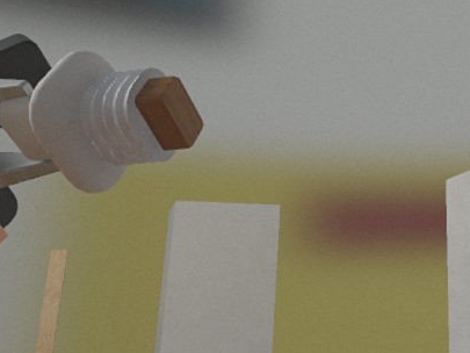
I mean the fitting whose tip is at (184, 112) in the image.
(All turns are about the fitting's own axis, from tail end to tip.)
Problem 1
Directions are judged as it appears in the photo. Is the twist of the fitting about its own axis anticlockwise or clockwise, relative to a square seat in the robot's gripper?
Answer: Anticlockwise
